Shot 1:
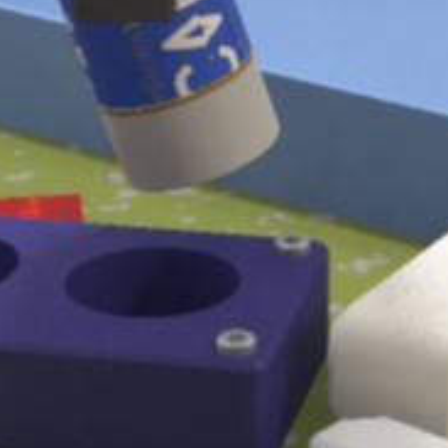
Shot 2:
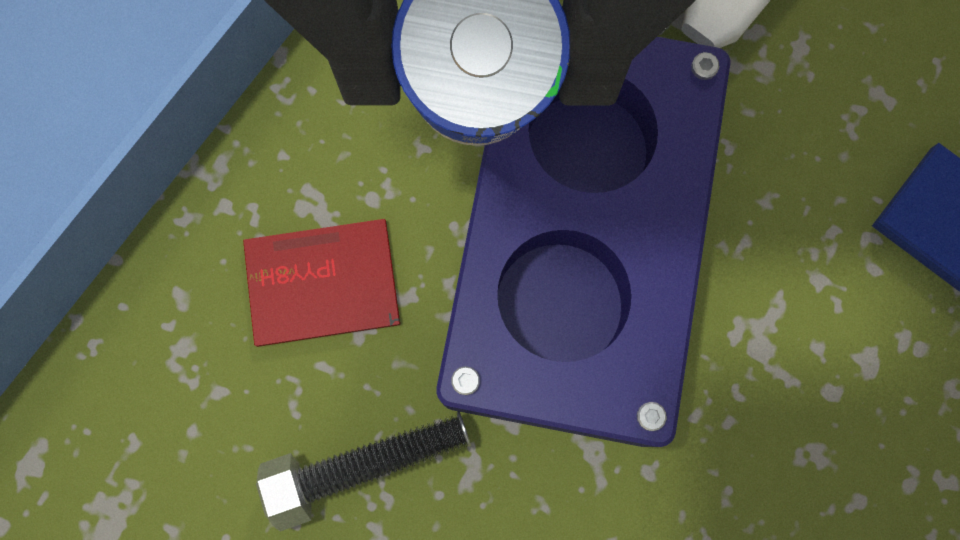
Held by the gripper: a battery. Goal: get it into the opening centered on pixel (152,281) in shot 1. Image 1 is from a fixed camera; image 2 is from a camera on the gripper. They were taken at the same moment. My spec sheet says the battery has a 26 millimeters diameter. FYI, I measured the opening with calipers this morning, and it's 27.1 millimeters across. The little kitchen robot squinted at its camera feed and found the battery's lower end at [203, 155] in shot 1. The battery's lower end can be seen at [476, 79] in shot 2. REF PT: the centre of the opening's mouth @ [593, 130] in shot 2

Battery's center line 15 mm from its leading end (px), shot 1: [172, 70]
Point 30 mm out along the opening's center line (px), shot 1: [146, 95]
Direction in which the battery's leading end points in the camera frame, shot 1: [0.30, 0.85, 0.42]
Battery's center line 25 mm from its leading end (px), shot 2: [478, 65]
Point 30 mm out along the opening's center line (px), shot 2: [613, 72]
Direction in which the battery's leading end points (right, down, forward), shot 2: [-0.02, -0.11, 0.99]
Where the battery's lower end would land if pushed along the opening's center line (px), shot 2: [476, 100]
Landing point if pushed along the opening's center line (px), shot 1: [204, 220]
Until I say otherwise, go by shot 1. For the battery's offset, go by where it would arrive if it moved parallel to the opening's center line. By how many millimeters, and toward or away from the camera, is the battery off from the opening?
23.9 mm away from the camera.
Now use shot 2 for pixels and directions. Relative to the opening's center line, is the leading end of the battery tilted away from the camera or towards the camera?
Away
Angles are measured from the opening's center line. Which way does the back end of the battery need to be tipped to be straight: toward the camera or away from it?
The back end needs to be tipped away from the camera.
